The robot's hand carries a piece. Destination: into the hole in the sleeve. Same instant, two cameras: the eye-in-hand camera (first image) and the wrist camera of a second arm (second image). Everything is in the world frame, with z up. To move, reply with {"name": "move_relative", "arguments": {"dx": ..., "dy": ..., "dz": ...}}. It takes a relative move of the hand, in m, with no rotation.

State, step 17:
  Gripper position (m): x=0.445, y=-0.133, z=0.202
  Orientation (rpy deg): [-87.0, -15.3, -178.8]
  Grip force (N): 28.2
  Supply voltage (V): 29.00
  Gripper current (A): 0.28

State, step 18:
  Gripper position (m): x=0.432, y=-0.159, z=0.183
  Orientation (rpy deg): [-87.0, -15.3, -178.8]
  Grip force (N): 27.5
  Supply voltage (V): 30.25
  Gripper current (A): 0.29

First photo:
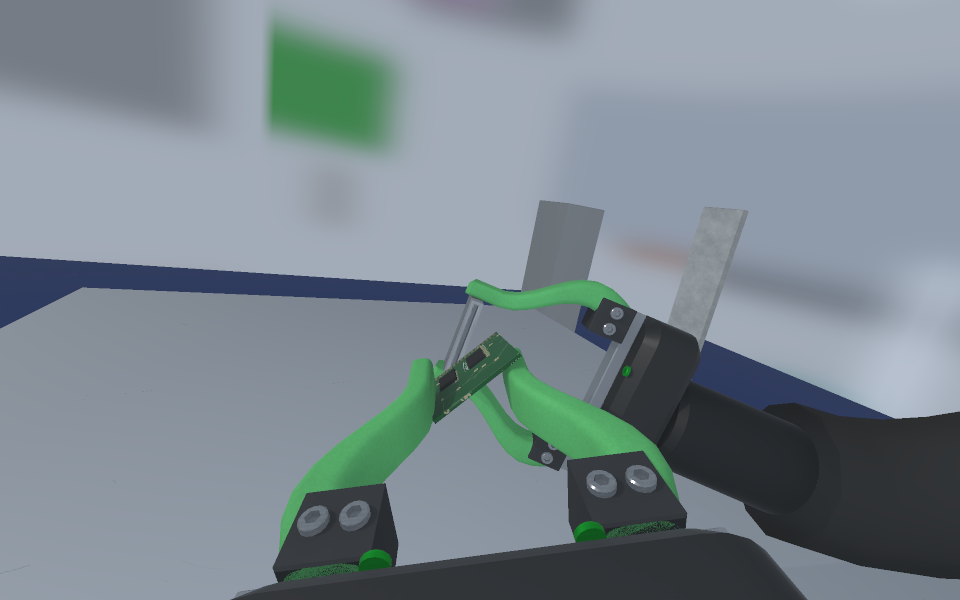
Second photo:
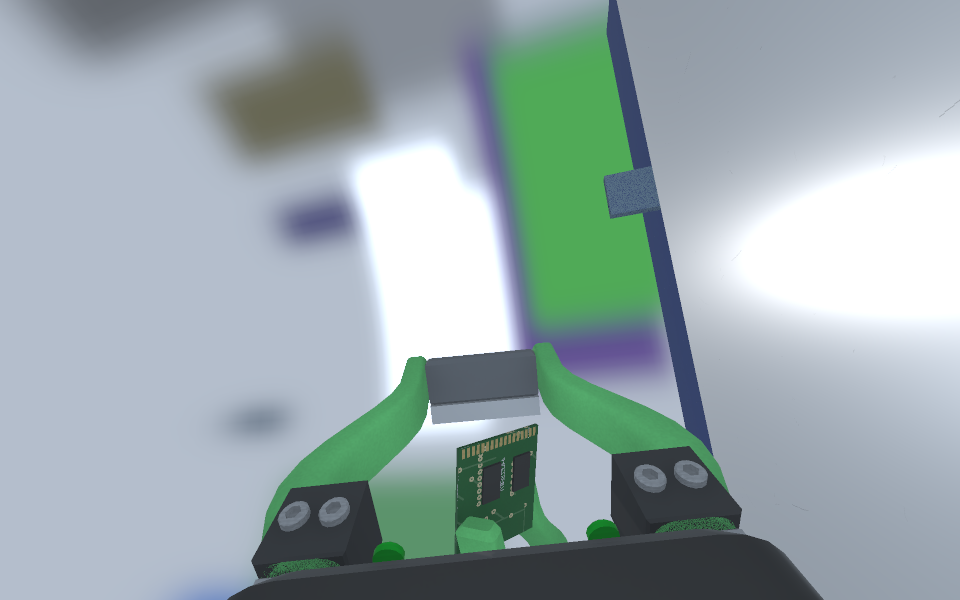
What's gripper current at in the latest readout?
0.29 A
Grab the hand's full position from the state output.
x=0.432, y=-0.159, z=0.183
